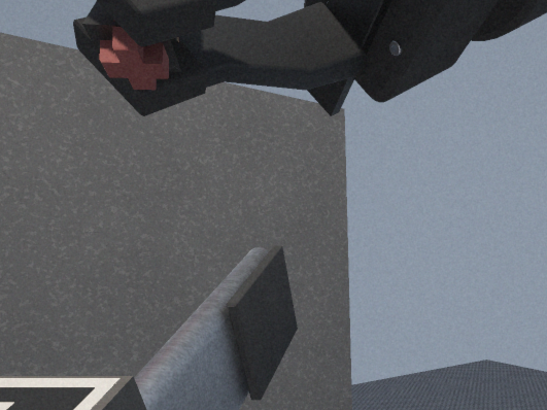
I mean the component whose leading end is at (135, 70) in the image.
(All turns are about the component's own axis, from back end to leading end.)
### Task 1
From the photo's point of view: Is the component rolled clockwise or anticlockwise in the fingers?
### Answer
Anticlockwise
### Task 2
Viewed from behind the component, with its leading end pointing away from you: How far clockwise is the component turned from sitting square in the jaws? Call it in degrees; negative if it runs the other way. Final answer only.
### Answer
16.3
